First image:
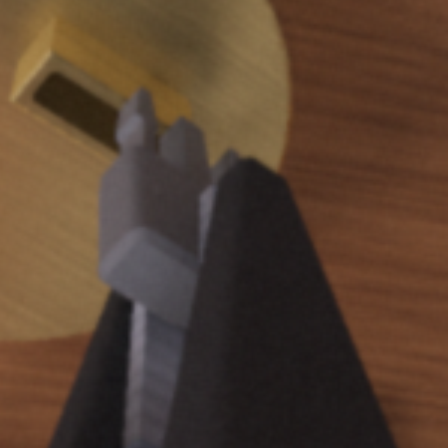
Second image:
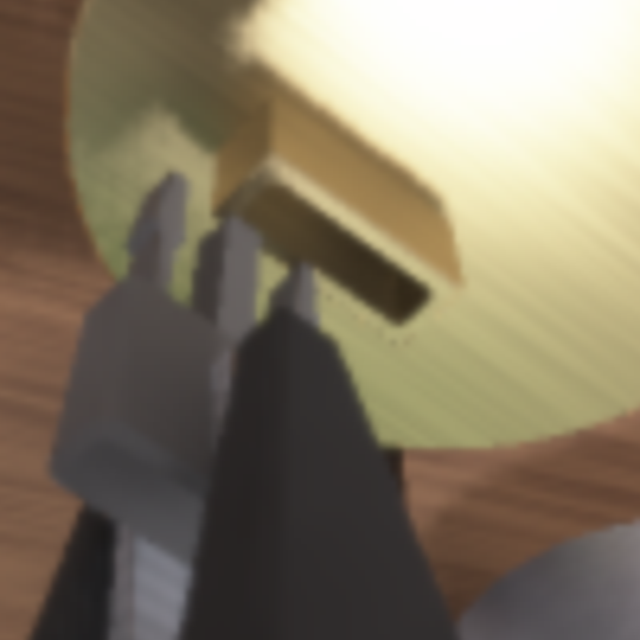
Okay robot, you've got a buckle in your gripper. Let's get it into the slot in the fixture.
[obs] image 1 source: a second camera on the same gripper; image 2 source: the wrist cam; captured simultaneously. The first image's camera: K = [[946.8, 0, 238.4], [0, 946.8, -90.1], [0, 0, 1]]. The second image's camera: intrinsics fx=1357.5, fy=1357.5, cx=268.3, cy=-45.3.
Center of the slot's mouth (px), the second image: [339, 254]
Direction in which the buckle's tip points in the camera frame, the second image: [0.04, -0.41, 0.91]
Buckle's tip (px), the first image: [180, 133]
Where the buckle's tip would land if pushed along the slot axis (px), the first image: [180, 132]
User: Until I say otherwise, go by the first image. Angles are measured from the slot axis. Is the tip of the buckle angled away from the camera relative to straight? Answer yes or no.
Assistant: yes
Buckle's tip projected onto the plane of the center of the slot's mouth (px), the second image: [229, 235]
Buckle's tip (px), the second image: [229, 236]
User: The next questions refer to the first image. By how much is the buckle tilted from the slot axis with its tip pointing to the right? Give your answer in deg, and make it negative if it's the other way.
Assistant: -1
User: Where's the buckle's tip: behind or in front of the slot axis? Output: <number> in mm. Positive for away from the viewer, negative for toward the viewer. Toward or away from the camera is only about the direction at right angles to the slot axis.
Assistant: 2.0
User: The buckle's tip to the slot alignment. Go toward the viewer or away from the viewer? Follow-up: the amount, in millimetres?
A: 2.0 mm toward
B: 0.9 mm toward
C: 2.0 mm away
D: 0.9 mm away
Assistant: A
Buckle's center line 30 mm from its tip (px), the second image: [205, 466]
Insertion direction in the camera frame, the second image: [0.01, -0.39, 0.92]
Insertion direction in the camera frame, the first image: [-0.10, -0.32, 0.94]
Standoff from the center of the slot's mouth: 0.3 mm
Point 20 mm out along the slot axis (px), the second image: [347, 392]
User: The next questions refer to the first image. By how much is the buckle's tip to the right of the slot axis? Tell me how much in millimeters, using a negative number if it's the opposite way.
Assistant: 10.9
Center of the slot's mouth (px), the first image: [103, 123]
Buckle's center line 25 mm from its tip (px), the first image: [195, 241]
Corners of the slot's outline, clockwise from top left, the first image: [53, 68], [175, 146], [150, 174], [28, 98]
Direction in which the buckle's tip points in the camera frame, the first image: [-0.13, -0.29, 0.95]
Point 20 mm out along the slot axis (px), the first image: [98, 209]
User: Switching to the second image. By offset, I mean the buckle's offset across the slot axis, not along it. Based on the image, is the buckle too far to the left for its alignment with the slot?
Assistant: Yes
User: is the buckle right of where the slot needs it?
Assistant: no
